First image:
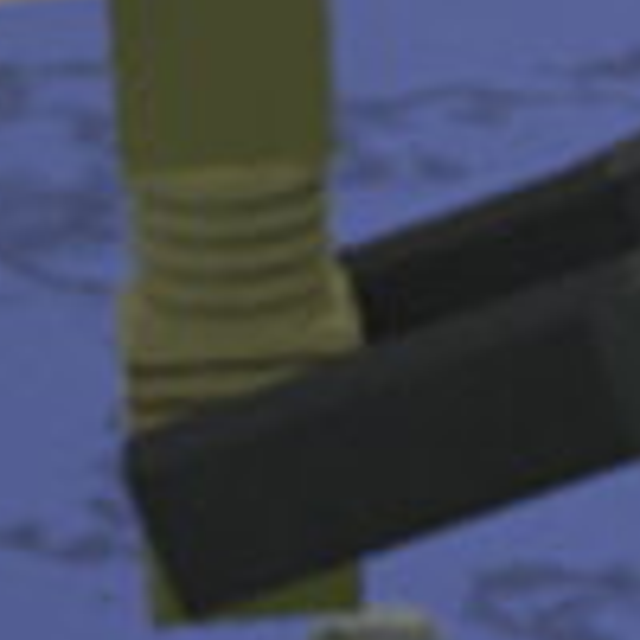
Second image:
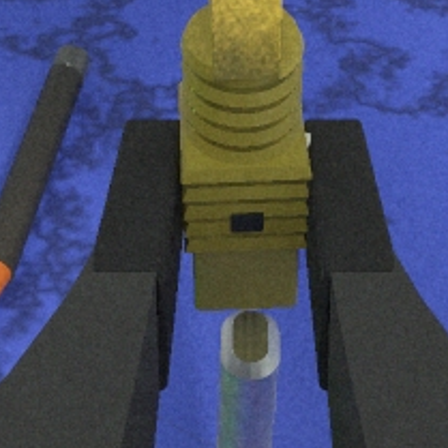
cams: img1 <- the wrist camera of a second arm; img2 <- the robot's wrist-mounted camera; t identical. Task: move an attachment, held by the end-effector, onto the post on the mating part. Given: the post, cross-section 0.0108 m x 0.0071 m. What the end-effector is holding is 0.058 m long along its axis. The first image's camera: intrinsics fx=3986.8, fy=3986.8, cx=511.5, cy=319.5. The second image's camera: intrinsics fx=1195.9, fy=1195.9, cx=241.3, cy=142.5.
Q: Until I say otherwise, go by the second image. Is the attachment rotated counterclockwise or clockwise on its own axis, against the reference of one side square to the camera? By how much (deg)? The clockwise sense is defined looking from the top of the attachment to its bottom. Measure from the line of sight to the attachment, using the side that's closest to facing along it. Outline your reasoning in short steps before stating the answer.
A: Across its bottom, its midline runs from (193, 264) to (291, 259)
Square to the camera, that would run from (193, 262) to (291, 262)
So it's rolled about 3° counterclockwise
Final answer: 3° counterclockwise
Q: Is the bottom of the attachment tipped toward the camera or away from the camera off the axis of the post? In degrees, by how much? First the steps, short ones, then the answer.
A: Bottom at (242, 262)
30 mm back along its center line: (242, 67)
If it were straight, that would be at (252, 69)
The difference has a component of 1.8 px away from the camera
At about 5.74 px/mm, that's 1.8 / 5.74 = 0.3 mm
Its top leans asin(0.3 / 30) = 1° that way, so its bottom points toward the camera
Final answer: 1° toward
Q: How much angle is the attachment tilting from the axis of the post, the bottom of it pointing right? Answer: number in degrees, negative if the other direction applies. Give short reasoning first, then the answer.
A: Bottom at (242, 262)
30 mm back along its center line: (242, 67)
If it were straight, that would be at (252, 69)
The difference has a component of 10.6 px left
At about 9.36 px/mm, that's 10.6 / 9.36 = 1.1 mm
Its top leans asin(1.1 / 30) = 2° that way, so its bottom points right
Final answer: +2
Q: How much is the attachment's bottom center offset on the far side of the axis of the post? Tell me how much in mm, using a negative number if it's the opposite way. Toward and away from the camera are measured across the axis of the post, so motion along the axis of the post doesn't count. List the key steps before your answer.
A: The second image: bottom at (242, 262), post at (250, 336)
The first image: bottom at (252, 587), post at (374, 616)
Let g be the gap along the axis, d the offset away from the second image's camera, and s the offset to the right in the second image
s ≈ -1.5 mm
In the second image it looks 8.9 mm out along the axis: 0.64 g + 0.77 d + 0.01 s = 8.9
In the first image it looks 2.5 mm out along the axis: 0.91 g + 0.01 d + 0.41 s = 2.5
Solving: g = 3.3 mm, d = 8.8 mm
Final answer: +8.8
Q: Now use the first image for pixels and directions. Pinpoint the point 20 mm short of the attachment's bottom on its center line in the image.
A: (237, 338)
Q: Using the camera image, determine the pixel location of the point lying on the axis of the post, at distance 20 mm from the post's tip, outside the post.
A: (365, 366)
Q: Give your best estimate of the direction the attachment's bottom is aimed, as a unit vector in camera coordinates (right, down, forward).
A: [0.03, 0.93, 0.37]
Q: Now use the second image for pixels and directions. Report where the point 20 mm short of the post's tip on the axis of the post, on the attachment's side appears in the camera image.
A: (258, 217)
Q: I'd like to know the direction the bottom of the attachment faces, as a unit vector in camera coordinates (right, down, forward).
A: [0.00, 0.76, 0.65]
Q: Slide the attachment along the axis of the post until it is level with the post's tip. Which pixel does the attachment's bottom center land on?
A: (241, 279)
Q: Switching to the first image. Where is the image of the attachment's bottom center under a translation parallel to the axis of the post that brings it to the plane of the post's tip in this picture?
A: (254, 627)
